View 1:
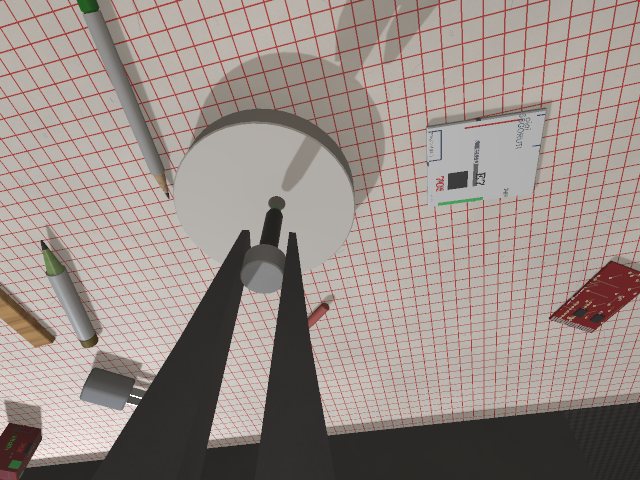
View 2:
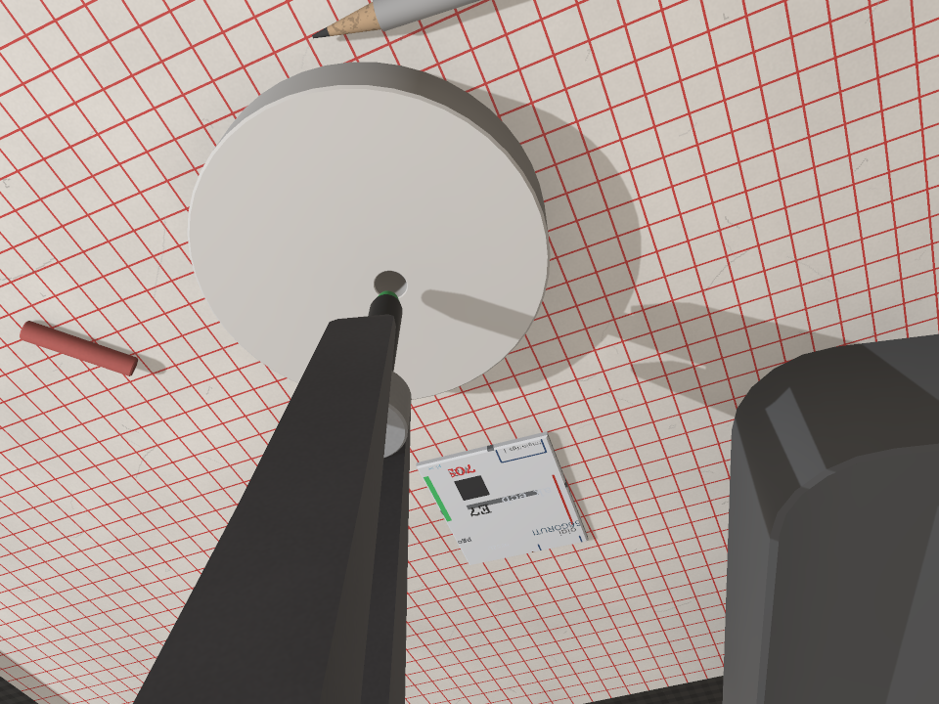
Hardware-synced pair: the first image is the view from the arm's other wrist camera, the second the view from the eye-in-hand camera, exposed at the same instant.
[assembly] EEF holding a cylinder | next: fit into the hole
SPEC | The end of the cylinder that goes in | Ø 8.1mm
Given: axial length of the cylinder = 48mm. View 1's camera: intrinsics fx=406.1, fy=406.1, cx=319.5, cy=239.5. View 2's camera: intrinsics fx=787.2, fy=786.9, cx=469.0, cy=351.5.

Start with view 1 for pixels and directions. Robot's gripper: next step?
It's lined up and straight, so push it straight in.
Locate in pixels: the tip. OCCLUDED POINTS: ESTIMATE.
(275, 210)
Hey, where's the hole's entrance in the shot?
(276, 203)
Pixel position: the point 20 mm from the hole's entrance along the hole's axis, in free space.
(272, 226)
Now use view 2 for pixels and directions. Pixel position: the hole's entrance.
(390, 285)
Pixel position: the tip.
(388, 299)
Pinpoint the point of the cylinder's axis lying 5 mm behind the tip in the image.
(386, 310)
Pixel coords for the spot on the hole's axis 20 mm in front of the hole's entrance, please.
(382, 330)
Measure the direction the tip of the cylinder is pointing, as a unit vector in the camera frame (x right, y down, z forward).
[0.02, -0.60, 0.80]
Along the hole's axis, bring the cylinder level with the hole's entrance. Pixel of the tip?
(390, 285)
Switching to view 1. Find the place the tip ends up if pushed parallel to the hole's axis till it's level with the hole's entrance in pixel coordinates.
(276, 203)
